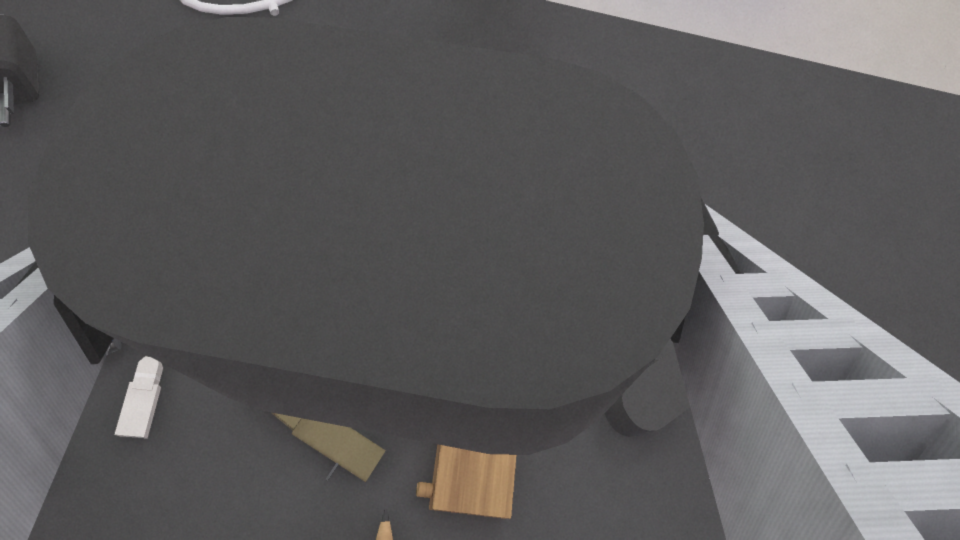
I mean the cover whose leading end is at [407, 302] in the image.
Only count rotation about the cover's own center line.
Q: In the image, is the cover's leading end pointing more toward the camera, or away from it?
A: Away
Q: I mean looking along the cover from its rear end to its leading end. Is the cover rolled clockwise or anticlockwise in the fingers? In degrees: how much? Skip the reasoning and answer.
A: 13° clockwise
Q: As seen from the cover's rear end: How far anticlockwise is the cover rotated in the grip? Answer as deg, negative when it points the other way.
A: -13
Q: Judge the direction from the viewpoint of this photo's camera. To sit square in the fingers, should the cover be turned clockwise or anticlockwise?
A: Anticlockwise
